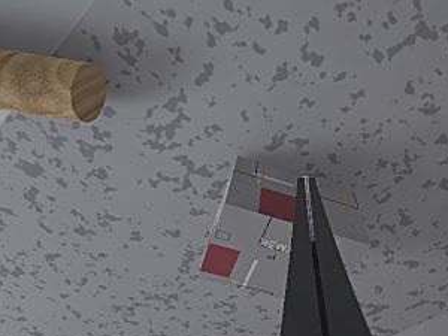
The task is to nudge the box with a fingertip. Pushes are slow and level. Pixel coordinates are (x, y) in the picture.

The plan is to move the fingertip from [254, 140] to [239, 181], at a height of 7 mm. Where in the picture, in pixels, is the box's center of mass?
[281, 232]

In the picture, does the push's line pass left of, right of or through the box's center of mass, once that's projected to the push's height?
Left of it

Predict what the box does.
It slides, and turns counterclockwise by about 20° (seen from above).
